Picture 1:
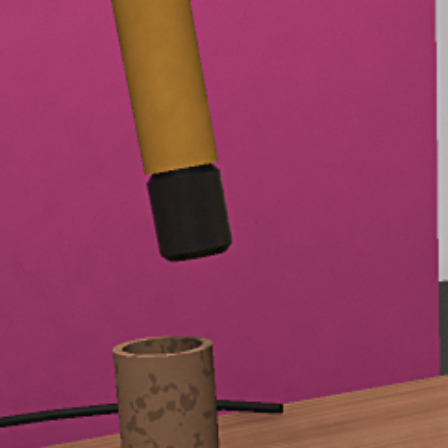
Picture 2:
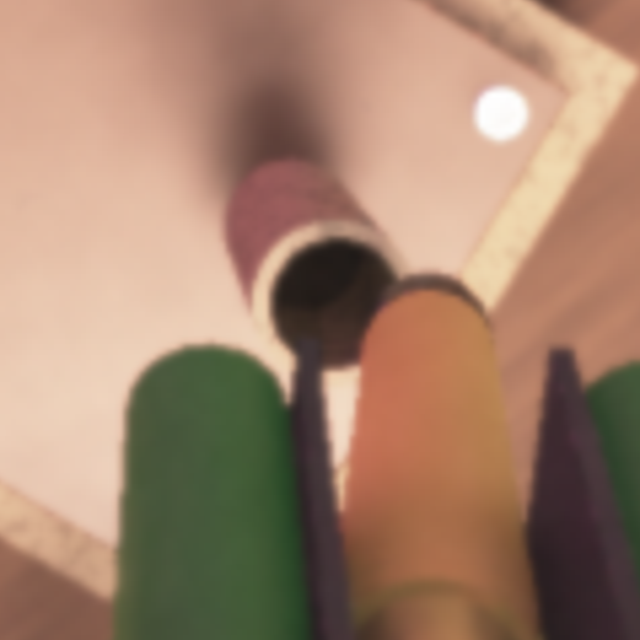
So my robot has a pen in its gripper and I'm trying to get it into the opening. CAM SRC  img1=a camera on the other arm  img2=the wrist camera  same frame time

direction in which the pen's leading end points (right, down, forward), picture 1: [0.18, 0.95, 0.24]
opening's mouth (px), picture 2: [335, 304]
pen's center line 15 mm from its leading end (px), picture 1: [175, 136]
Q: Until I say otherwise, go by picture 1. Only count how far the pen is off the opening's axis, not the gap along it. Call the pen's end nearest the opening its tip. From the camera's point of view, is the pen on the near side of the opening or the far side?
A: The near side.
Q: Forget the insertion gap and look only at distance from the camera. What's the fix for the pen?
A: Move it away from the camera.
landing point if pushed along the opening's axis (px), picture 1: [204, 346]
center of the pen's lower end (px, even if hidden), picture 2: [428, 332]
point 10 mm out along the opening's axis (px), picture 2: [347, 324]
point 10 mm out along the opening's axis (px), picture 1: [156, 270]
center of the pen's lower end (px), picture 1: [197, 256]
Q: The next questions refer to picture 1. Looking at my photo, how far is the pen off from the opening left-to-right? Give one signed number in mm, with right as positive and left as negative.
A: +5.4 mm
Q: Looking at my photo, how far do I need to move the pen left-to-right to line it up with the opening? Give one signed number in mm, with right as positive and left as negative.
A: -5.4 mm
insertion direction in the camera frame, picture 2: [-0.08, -0.07, 0.99]
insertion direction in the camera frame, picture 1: [0.06, 0.96, 0.29]
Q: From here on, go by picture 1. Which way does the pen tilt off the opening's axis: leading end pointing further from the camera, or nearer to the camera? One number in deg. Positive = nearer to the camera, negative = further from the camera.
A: 3
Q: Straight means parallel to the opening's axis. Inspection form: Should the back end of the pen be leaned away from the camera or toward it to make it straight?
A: The back end should be leaned 3° toward the camera.
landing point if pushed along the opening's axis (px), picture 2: [410, 307]
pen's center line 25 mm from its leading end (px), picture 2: [429, 392]
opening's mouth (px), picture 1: [162, 346]
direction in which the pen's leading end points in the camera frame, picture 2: [0.04, -0.06, 1.00]
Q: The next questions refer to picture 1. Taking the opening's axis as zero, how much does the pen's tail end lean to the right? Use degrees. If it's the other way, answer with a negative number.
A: -6
